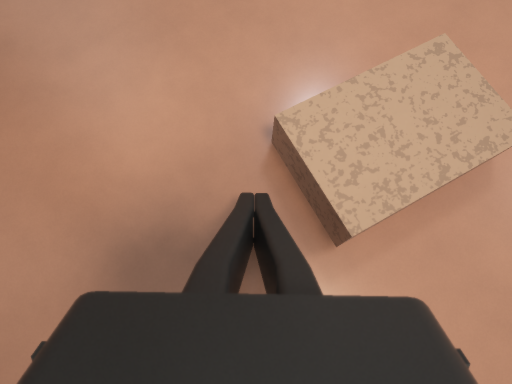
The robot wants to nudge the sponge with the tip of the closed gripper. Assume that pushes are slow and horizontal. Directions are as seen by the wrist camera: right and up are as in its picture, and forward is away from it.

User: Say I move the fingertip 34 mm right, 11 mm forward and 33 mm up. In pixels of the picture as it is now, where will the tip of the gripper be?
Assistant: (316, 152)

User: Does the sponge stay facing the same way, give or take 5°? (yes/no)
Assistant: no
